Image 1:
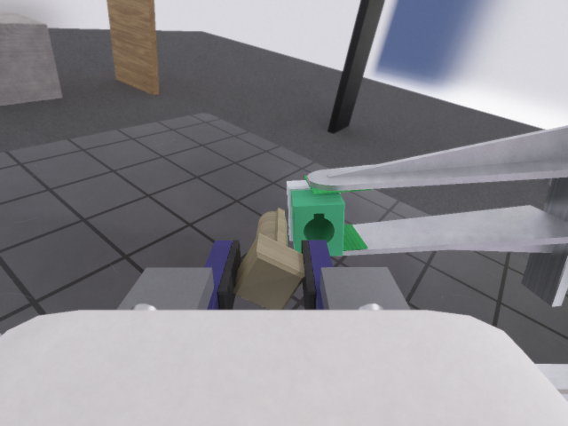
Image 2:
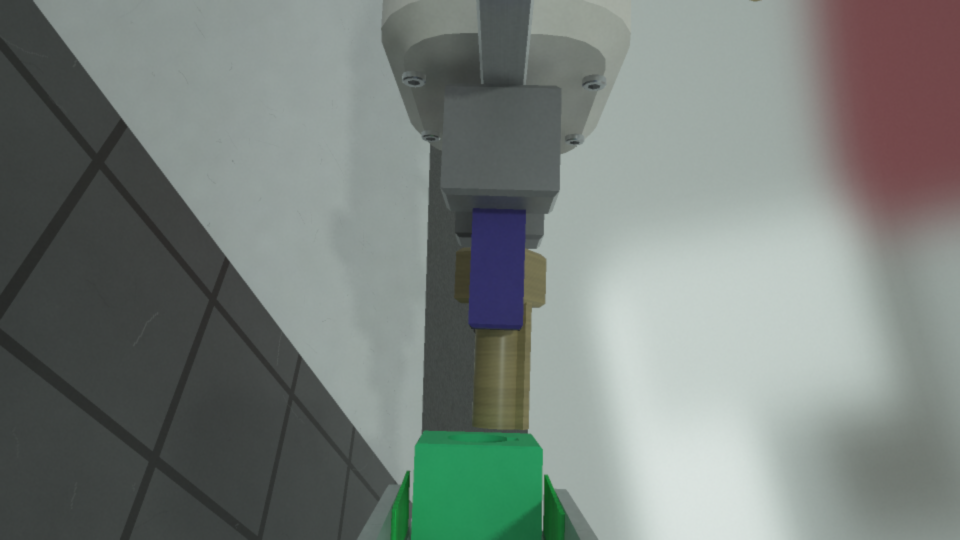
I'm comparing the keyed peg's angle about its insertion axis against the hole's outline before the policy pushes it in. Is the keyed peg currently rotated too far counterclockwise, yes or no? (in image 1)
No.
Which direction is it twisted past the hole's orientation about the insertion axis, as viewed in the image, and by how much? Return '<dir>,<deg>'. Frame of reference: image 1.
clockwise,31
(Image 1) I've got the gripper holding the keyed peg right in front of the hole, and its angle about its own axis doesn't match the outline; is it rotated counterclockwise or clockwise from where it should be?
It's rotated 31° clockwise from where it should be.
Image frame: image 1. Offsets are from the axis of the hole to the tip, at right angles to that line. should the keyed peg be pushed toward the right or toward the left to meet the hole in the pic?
toward the right
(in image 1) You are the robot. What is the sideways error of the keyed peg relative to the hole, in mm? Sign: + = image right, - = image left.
-17.0 mm
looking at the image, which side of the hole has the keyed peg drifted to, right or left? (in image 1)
left
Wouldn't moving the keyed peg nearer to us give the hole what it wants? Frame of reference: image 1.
No
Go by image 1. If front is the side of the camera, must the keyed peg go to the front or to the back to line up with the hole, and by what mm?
To the back, 5.7 mm.
